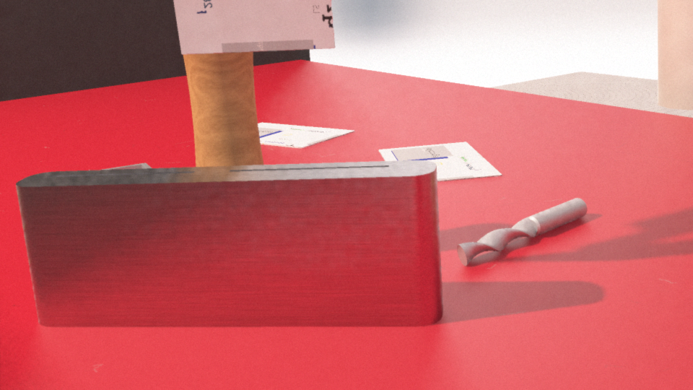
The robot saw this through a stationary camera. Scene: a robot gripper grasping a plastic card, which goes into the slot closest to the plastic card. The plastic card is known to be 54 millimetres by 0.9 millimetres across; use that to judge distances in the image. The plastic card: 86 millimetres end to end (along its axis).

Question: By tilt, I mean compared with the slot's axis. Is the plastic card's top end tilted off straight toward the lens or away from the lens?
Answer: Toward the lens, 8 degrees.
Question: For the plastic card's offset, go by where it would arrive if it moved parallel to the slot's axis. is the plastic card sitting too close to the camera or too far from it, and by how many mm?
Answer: too far from the camera, 15.4 mm
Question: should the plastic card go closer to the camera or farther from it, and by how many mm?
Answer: closer to the camera, 15.4 mm
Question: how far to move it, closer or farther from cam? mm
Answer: closer, 15.4 mm
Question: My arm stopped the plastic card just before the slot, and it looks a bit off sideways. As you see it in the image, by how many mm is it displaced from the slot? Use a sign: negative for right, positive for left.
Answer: +13.6 mm
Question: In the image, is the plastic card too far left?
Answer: Yes
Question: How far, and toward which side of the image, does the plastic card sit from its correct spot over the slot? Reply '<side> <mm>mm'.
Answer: left 13.6mm
